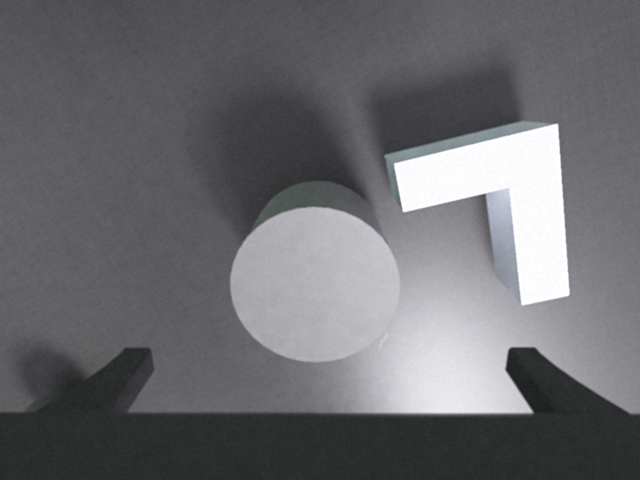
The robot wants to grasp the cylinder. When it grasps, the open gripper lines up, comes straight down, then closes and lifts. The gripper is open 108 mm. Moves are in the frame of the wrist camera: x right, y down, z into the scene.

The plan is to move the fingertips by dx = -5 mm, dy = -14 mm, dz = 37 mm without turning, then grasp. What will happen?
The fingers miss it, and close on air.

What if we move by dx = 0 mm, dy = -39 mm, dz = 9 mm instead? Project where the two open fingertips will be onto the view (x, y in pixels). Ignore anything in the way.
(164, 233) and (493, 231)

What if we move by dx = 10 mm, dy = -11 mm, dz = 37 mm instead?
(216, 304) and (489, 303)

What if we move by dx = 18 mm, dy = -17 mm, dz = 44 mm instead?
(239, 287) and (501, 286)

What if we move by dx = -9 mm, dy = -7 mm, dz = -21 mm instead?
(86, 353) and (506, 353)
